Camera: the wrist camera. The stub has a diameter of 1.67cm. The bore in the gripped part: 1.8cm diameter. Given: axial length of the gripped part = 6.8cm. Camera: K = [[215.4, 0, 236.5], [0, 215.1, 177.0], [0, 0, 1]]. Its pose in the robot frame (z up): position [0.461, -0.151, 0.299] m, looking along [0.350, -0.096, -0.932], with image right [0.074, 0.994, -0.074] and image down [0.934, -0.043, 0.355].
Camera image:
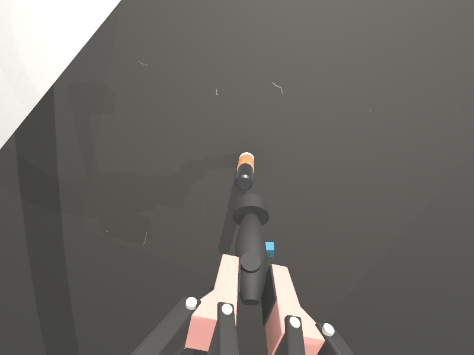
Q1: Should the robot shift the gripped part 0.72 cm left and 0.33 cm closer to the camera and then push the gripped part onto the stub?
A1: No. Tilt the gripped part's rear end 2 degrees left and 22 degrees closer to the camera, pivoting on its leading end. Then make that move, and guide it straight on.
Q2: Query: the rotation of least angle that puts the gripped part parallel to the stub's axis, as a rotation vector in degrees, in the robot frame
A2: [0, -22, 0]
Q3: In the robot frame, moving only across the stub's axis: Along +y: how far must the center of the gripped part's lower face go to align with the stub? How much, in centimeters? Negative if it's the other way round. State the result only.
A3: -0.67
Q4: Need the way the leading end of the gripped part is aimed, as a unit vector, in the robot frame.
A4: [-0.38, 0.01, -0.93]
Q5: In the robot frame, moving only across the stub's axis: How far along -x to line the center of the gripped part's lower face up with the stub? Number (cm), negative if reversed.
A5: 0.42
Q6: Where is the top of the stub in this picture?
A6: (243, 183)
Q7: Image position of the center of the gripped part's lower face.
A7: (250, 205)
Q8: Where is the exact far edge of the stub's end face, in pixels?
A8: (243, 190)
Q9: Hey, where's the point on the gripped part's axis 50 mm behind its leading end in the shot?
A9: (250, 269)
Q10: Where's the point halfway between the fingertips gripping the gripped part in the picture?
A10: (250, 274)
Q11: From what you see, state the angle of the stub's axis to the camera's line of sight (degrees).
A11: 23 degrees
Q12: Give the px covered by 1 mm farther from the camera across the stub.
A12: 1.0
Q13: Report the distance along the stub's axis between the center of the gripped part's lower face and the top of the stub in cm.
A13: 3.42 cm
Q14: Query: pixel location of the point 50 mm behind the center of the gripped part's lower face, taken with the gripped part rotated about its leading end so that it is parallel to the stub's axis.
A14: (249, 248)
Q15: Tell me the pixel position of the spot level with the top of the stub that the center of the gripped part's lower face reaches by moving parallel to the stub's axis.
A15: (251, 187)
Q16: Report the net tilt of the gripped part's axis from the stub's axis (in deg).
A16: 22 degrees
